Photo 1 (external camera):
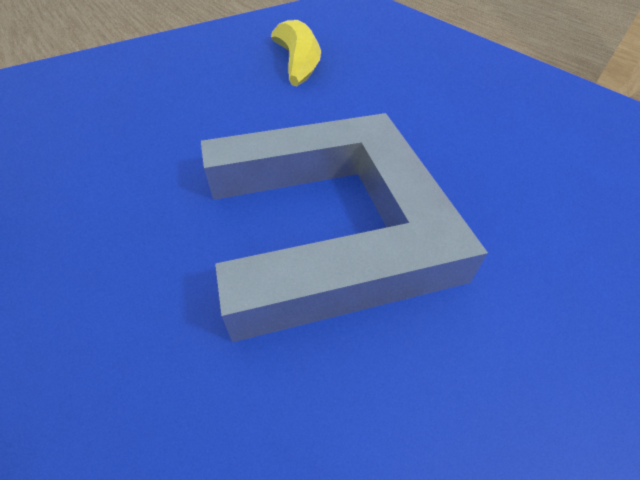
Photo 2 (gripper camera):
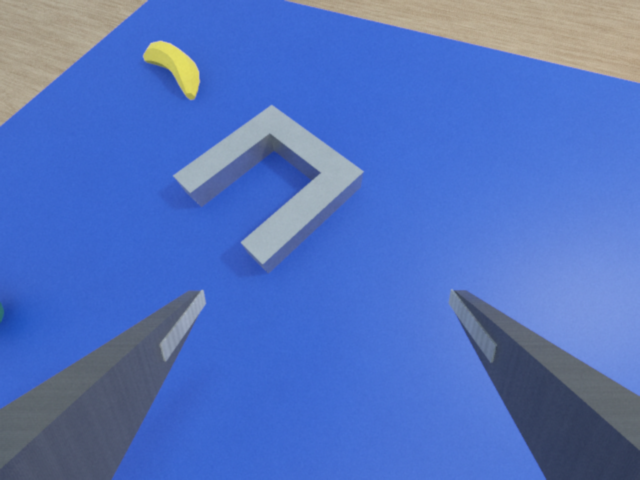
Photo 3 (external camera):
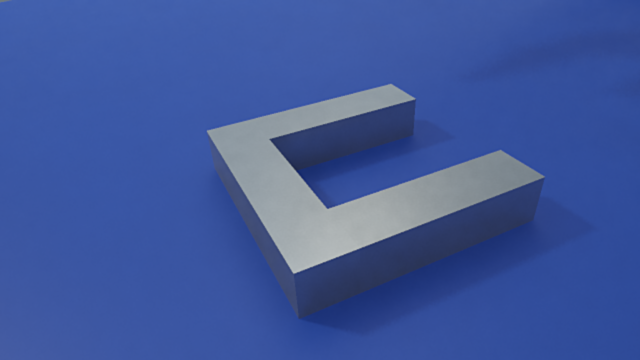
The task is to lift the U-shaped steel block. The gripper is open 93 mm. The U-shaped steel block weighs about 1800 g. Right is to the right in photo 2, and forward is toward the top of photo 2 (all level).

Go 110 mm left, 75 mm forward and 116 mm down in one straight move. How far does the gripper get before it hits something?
About 165 mm
